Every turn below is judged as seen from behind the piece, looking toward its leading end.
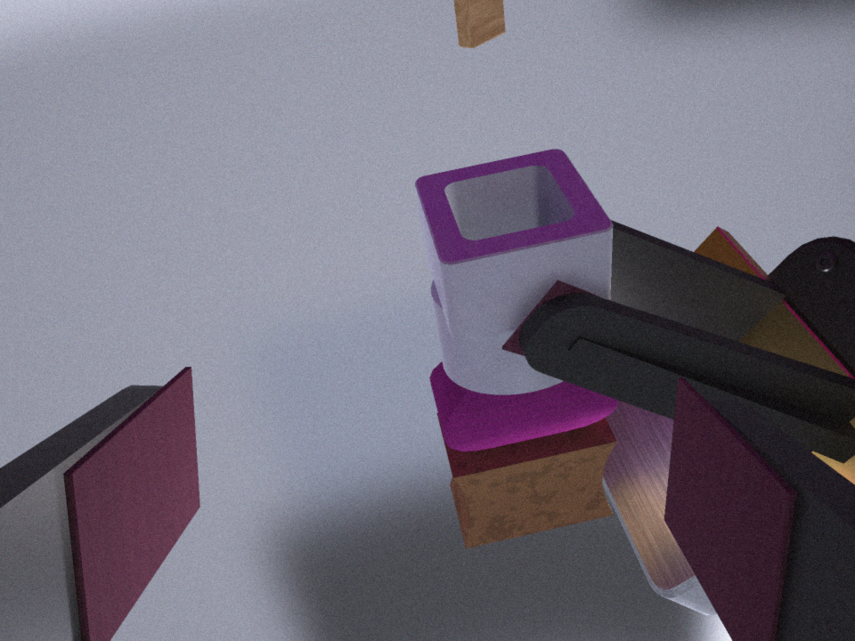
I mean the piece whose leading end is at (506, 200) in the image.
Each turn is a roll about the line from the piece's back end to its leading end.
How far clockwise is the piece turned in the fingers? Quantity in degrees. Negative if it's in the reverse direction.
-4.2
